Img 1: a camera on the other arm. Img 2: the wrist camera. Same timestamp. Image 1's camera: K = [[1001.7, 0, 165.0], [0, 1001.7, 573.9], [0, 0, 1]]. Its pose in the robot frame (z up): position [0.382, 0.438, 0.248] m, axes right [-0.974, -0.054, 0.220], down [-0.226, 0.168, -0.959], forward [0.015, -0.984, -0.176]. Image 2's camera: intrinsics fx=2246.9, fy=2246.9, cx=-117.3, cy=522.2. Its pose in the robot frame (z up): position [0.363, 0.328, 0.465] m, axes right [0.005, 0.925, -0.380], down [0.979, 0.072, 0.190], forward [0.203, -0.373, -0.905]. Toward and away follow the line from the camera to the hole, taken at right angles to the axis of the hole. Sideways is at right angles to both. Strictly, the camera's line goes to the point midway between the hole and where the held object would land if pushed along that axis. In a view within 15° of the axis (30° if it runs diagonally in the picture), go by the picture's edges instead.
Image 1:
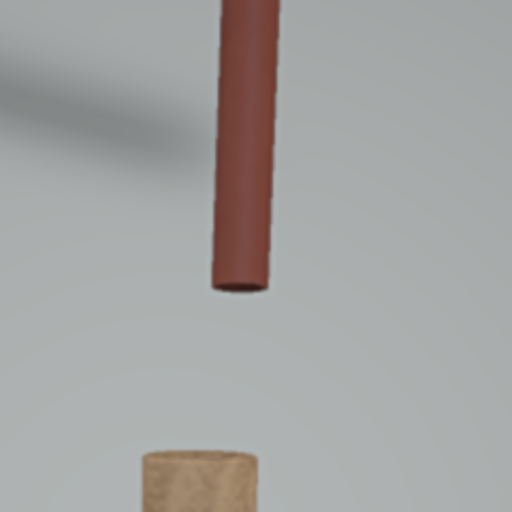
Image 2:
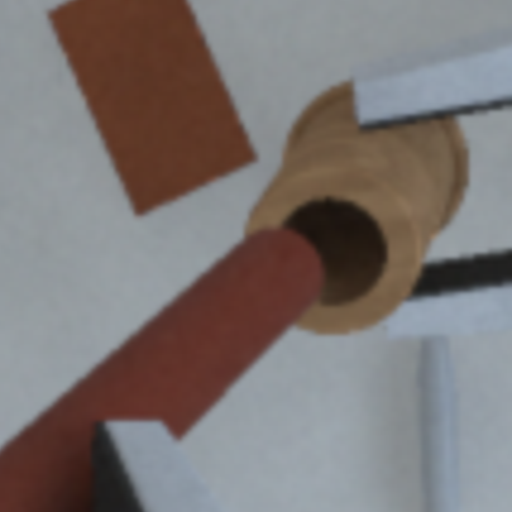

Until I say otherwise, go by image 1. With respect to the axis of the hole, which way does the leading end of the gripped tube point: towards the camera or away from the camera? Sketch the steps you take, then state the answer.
Leading end at (239, 287)
30 mm back along its center line: (247, 77)
If it were straight, that would be at (245, 68)
The difference has a component of 7.0 px away from the camera
At about 1.91 px/mm, that's 7.0 / 1.91 = 3.7 mm
Its back end leans asin(3.7 / 30) = 7° that way, so its leading end points towards the camera
Answer: towards
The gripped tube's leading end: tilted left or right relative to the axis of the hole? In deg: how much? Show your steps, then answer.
Leading end at (239, 287)
30 mm back along its center line: (247, 77)
If it were straight, that would be at (245, 68)
The difference has a component of 3.3 px right
At about 6.97 px/mm, that's 3.3 / 6.97 = 0.5 mm
Its back end leans asin(0.5 / 30) = 1° that way, so its leading end points left
Answer: 1° left
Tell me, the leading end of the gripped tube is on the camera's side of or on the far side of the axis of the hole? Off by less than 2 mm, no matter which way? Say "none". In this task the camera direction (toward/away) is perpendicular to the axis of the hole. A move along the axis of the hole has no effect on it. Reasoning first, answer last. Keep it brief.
Image 1: leading end at (239, 287), hole at (200, 455)
Image 2: leading end at (276, 273), hole at (330, 252)
Let g be the gap along the axis, d the offset away from image 1's camera, and s the offset to the right in image 1
s ≈ 5.5 mm
In image 1 it looks 24.7 mm out along the axis: 1.0 g + 0.1 d = 24.7
In image 2 it looks -3.3 mm across the axis (right is positive): -0.89 d - 0.46 s = -3.3
Solving: g = 24.6 mm, d = 0.9 mm
Answer: none
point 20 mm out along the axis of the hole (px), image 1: (202, 320)
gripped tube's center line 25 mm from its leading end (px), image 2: (183, 360)
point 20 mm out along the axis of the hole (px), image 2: (296, 315)
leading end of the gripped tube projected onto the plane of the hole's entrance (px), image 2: (320, 198)
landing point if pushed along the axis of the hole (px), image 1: (235, 454)
